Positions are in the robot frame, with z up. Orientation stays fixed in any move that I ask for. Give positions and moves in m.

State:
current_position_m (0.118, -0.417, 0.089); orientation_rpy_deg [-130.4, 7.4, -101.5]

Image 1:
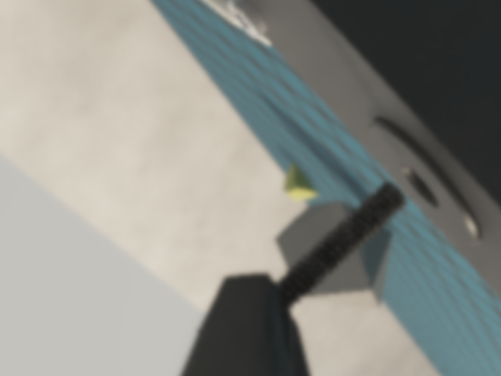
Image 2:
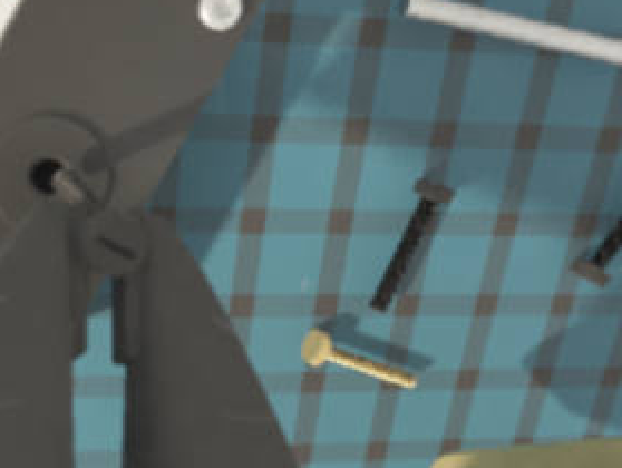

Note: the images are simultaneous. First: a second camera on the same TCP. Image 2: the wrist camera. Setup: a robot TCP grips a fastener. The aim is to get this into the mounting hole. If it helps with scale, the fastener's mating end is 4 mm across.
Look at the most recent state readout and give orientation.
[-130.4, 7.4, -101.5]
